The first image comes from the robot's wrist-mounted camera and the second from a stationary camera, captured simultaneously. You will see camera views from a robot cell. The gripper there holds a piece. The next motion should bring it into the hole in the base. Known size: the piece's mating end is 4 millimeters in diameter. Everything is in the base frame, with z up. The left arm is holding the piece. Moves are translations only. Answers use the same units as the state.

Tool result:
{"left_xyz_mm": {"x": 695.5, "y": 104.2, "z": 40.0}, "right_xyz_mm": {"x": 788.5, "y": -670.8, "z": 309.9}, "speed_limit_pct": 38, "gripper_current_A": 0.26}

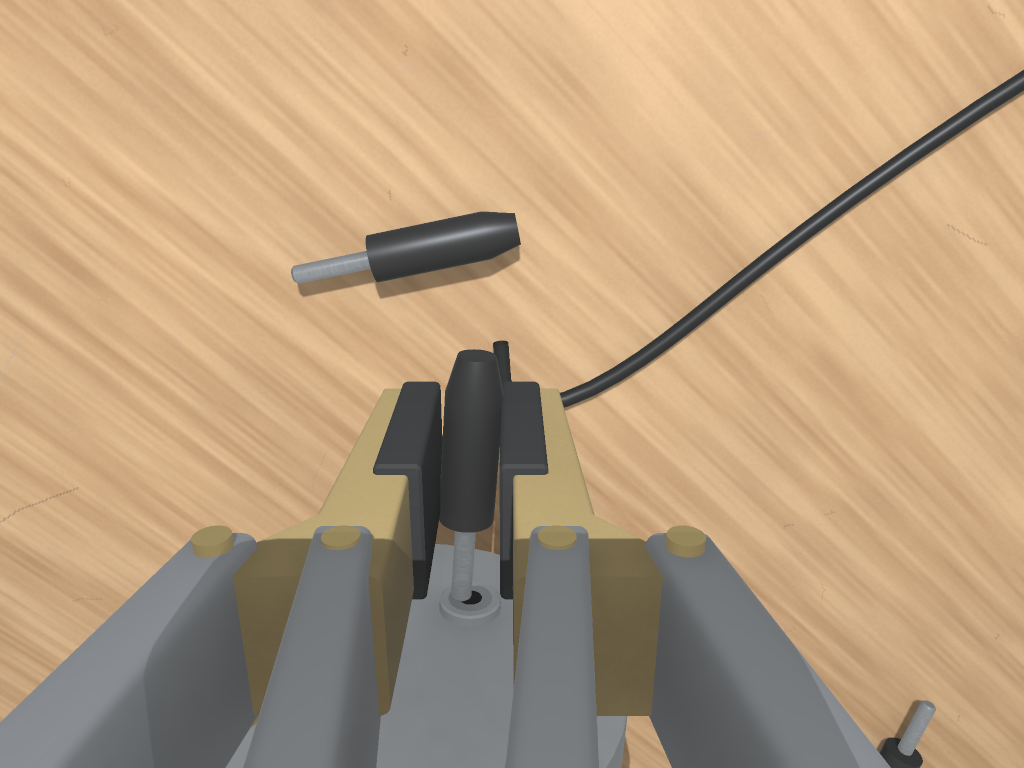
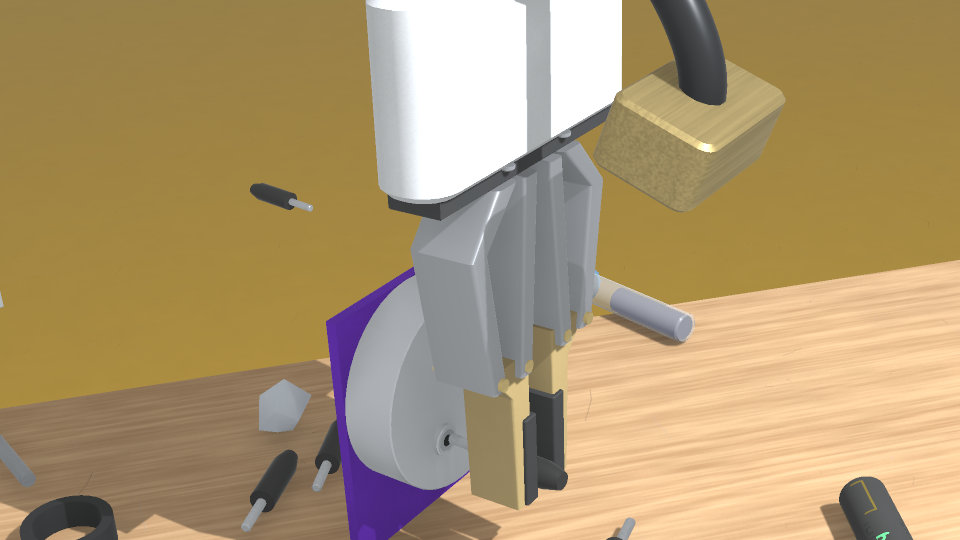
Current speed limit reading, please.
38%
